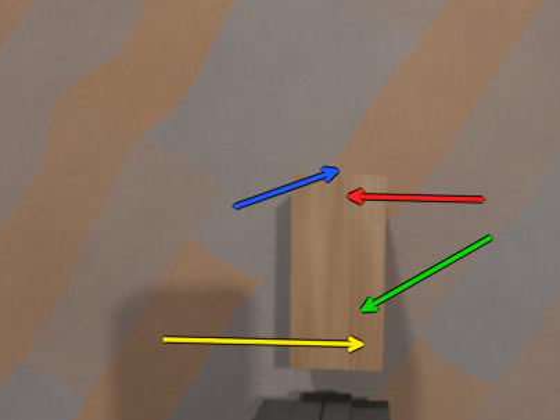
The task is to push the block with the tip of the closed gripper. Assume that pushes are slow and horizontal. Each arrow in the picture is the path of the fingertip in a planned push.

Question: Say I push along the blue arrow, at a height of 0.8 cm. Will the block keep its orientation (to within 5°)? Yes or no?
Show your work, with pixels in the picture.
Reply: The push goes from [235, 206] to [335, 171].
In the picture, it goes mostly right.
The center of mass is at [340, 266].
The push's line passes above the center of mass.
Pushing right, above the center of mass, turns it clockwise.
Answer: No
